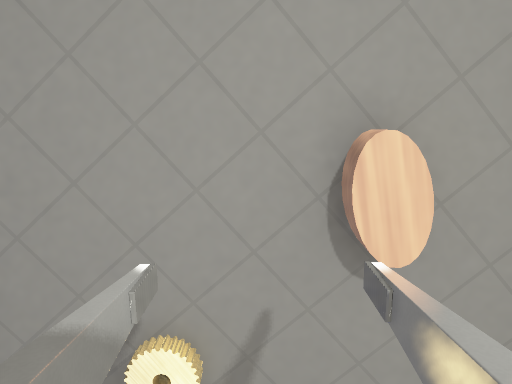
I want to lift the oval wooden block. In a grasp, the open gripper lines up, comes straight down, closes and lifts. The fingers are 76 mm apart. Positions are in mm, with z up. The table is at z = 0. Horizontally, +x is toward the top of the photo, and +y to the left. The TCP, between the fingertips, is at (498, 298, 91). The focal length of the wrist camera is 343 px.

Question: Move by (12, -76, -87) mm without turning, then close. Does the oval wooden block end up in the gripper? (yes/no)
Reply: yes

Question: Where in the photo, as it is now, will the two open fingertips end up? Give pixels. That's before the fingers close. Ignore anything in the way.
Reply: (322, 196) and (447, 195)

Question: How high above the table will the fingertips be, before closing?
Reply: 5 mm

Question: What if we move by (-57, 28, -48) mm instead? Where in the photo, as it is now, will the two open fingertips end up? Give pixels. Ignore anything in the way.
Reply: (137, 336) and (278, 335)

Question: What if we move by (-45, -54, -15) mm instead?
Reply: (296, 358) and (471, 358)
